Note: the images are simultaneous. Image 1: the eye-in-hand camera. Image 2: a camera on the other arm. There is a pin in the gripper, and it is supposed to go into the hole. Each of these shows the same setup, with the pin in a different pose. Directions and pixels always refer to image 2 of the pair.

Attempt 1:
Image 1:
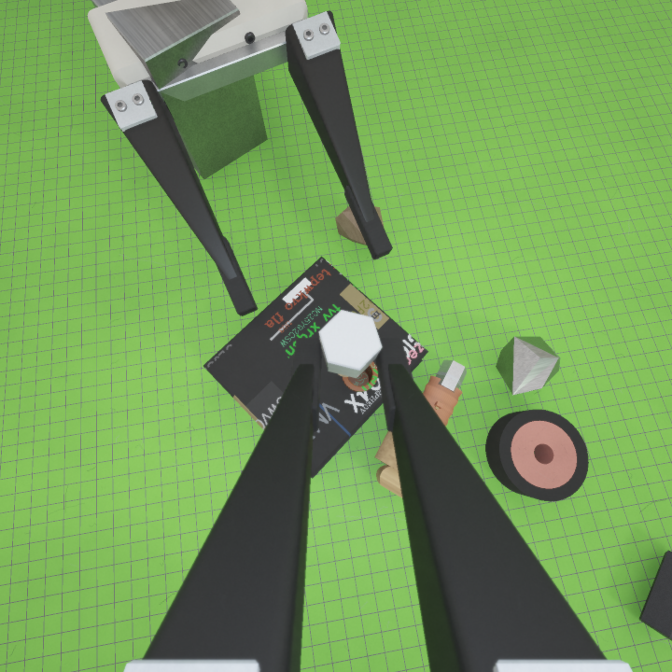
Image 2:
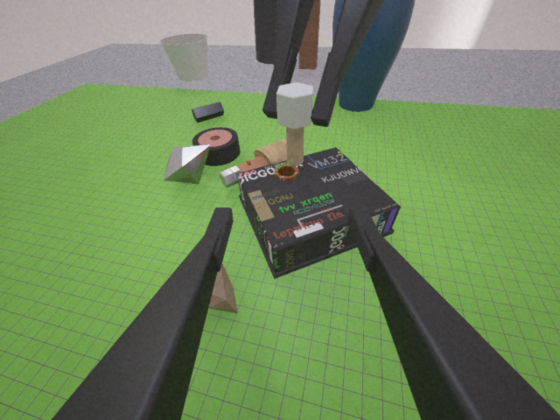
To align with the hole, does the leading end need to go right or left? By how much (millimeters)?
Left, 5.9 mm
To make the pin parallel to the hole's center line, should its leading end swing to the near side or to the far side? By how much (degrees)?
0.0°
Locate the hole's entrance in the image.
(286, 170)
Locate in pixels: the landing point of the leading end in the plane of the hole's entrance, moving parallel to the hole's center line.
(295, 174)
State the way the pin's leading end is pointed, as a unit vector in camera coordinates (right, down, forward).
[0.04, 0.70, 0.71]

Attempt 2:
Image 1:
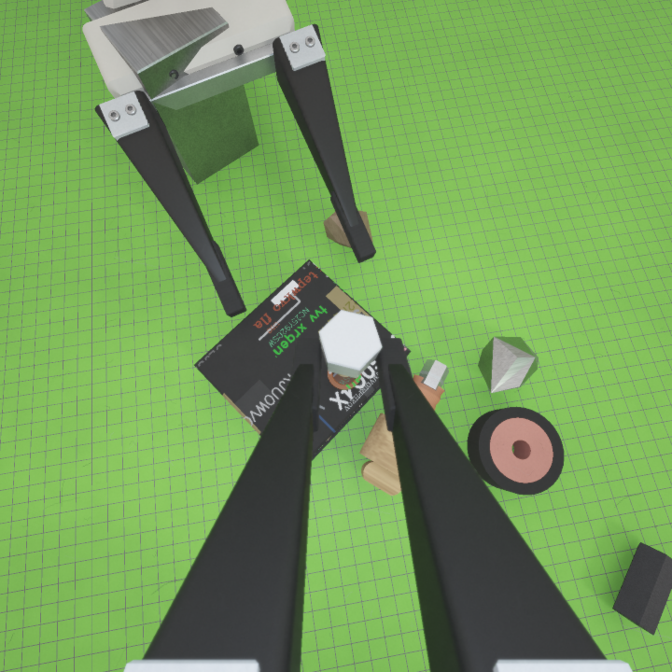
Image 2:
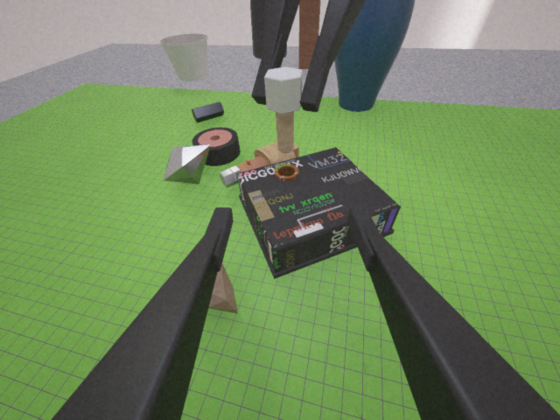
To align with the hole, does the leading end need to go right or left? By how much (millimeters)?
0.0 mm
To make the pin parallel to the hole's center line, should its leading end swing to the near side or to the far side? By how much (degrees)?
0.0°
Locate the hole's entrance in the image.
(286, 170)
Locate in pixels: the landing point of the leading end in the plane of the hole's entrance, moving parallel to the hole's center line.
(286, 170)
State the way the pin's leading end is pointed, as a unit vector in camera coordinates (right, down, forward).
[0.04, 0.70, 0.71]

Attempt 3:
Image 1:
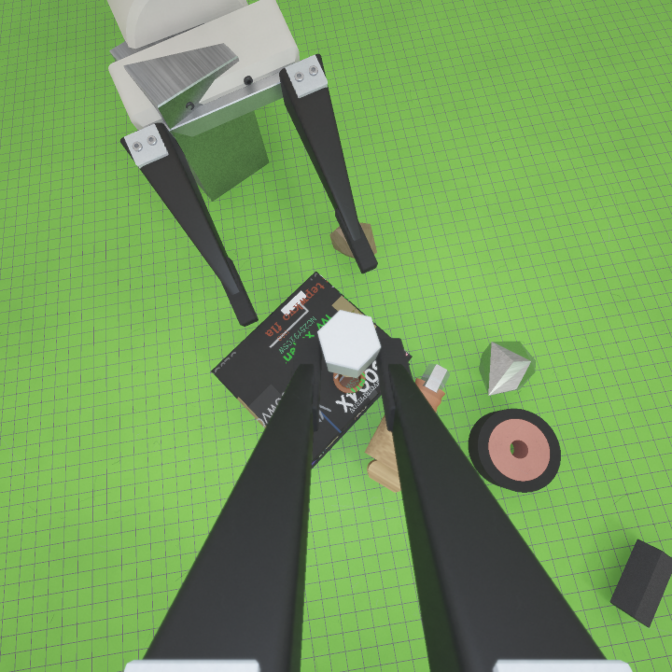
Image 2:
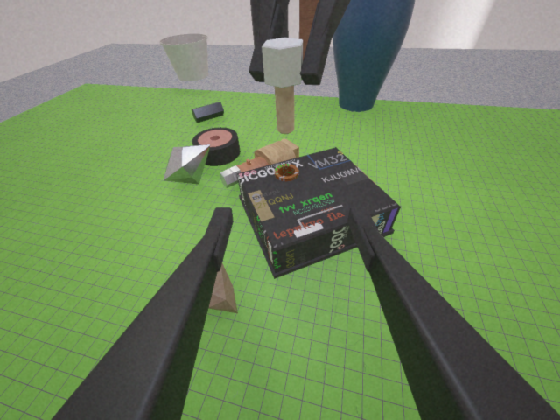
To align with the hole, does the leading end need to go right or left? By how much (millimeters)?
Left, 0.3 mm
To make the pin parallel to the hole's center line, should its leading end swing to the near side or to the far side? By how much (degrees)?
Far side, 0.2°
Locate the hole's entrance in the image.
(286, 170)
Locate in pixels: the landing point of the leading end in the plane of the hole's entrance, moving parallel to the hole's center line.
(286, 170)
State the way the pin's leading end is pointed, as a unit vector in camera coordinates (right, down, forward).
[0.05, 0.71, 0.71]
